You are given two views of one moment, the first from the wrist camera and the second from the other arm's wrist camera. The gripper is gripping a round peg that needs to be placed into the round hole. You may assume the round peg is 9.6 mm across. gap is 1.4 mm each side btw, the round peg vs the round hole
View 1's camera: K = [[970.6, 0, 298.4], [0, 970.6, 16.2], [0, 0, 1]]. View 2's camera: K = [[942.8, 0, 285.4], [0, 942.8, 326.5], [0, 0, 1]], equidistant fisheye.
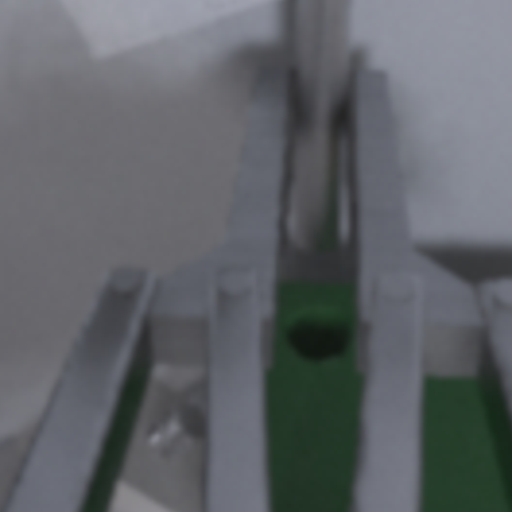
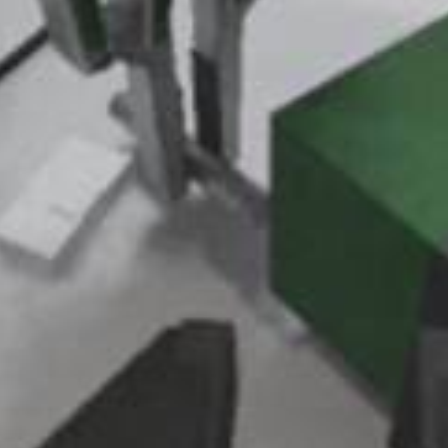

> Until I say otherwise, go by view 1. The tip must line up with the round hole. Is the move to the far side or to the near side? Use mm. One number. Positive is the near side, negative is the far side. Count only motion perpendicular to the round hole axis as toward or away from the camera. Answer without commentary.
+9.8
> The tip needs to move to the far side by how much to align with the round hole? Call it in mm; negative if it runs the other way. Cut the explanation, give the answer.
-9.8
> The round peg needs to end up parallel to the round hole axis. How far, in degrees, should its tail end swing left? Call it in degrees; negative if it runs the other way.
0
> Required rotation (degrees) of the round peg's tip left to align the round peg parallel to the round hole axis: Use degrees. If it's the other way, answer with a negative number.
0
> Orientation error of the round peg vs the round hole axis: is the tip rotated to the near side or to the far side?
Near side
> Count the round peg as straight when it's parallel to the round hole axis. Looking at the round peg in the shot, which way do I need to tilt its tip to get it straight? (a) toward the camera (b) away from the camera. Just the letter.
b
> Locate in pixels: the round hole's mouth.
(319, 332)
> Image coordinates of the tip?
(317, 237)
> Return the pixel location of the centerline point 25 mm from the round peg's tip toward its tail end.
(321, 127)
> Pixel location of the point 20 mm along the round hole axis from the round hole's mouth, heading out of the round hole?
(321, 258)
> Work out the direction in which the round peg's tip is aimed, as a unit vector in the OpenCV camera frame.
[-0.02, 0.92, 0.40]
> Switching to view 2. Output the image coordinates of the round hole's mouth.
(315, 222)
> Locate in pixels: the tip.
(266, 212)
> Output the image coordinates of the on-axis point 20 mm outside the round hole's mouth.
(257, 173)
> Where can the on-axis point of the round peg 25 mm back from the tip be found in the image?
(203, 165)
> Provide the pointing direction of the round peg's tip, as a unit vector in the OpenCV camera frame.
[0.66, 0.55, -0.51]
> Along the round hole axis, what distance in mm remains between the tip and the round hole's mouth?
15.9 mm
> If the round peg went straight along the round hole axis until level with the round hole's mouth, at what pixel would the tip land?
(310, 251)
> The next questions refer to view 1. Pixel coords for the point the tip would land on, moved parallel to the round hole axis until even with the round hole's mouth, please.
(316, 295)
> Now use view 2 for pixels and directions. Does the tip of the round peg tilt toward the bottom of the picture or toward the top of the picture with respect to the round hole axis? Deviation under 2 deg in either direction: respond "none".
Up
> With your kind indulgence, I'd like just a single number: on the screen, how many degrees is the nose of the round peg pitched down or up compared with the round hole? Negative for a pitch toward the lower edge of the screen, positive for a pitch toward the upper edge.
+4°
